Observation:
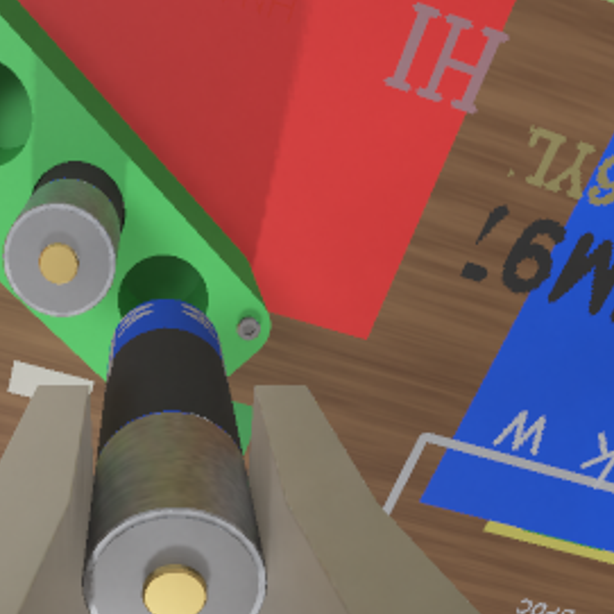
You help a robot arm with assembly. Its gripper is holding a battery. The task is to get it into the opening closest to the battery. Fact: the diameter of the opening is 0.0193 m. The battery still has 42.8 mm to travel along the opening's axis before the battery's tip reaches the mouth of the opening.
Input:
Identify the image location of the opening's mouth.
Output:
[163, 300]

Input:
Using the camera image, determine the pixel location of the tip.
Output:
[165, 352]

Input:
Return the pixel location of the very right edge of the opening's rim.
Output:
[208, 298]

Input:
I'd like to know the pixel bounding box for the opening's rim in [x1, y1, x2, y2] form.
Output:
[118, 255, 208, 344]

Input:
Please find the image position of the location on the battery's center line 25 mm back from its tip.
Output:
[167, 416]

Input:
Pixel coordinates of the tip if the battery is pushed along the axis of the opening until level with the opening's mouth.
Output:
[162, 280]

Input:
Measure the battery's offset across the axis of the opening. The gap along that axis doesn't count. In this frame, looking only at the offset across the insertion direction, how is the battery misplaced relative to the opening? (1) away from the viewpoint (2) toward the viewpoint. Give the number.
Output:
2
